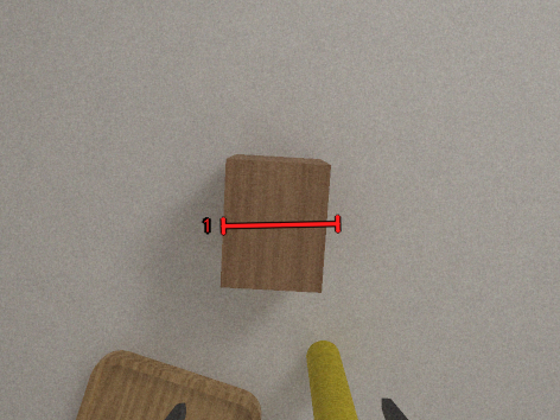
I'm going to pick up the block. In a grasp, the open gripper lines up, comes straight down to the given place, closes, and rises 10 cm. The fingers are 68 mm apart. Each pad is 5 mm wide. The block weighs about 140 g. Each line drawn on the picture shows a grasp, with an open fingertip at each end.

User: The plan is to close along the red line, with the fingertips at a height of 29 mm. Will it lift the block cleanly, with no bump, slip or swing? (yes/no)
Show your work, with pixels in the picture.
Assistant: Open fingertips: (223, 226) and (337, 223)
Way in: clear.
The fingers overlap it by 33 mm from their tips.
Width at the pads: 54 mm
Once gripped, the pads press on it head-on.
Weight: about 140 g
Center of mass: (275, 217), 6 mm horizontally from the middle of where it's gripped
The pads can hold that.
Answer: yes
